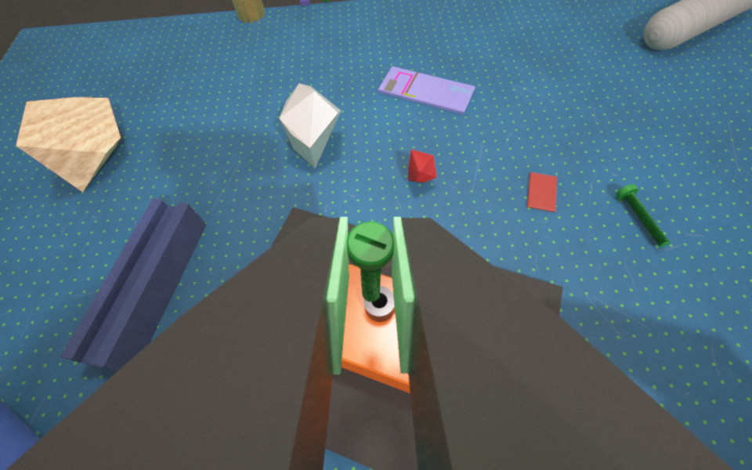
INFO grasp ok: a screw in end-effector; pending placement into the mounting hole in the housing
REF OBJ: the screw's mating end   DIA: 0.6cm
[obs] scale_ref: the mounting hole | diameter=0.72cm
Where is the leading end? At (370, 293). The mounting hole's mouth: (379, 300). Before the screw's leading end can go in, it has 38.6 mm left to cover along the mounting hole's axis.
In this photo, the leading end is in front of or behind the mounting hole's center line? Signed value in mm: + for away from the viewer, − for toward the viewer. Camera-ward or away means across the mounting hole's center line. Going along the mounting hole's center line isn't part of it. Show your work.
Leading end at (370, 293), mounting hole at (379, 300)
Gap along the axis ≈ 38.6 mm
Pushed straight in, it lands at (376, 325)
Its miss has a component of 24.0 px toward the viewer
Scale that way ≈ 2.28 px/mm
Offset = 24.0 / 2.28 = 10.5 mm
So: -10.5

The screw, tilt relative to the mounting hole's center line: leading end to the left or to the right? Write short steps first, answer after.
Leading end at (370, 293)
30 mm back along its center line: (370, 258)
If it were straight, that would be at (364, 253)
The difference has a component of 5.9 px to the right
At about 3.87 px/mm, that's 5.9 / 3.87 = 1.5 mm
Its top leans asin(1.5 / 30) = 3° that way, so its leading end points to the left
So: left

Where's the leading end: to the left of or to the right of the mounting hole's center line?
left

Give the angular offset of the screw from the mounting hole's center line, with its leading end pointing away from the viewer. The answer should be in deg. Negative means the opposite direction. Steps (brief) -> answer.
If it were straight, the screw would be seen about 20° from end-on
It's seen about 18° from end-on
Its top leans 20 - 18 = 2° toward the viewer, so its leading end points away from the viewer
So: 2
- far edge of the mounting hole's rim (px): (378, 292)
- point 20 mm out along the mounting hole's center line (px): (377, 283)
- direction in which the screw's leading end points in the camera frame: [-0.01, 0.45, 0.89]
